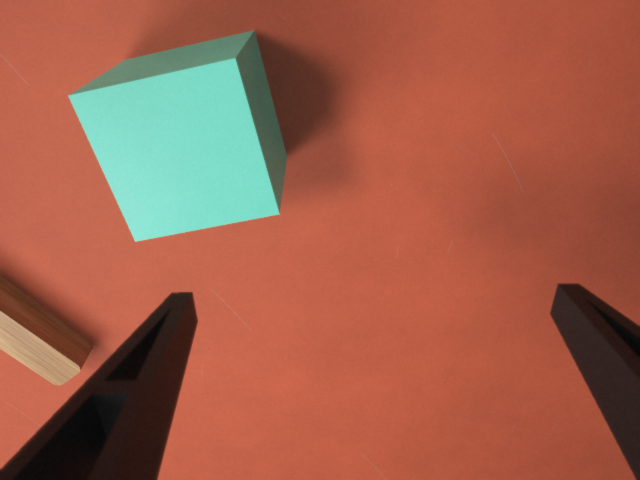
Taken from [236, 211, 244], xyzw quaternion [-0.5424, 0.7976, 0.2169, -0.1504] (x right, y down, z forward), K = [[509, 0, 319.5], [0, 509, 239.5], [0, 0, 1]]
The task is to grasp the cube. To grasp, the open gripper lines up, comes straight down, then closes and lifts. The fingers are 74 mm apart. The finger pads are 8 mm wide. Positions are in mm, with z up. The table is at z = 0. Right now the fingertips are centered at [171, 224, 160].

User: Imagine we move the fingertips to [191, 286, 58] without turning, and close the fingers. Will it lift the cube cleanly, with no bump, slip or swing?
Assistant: Yes

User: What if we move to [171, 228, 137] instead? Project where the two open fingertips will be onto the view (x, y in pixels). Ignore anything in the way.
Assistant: [199, 252] and [498, 246]
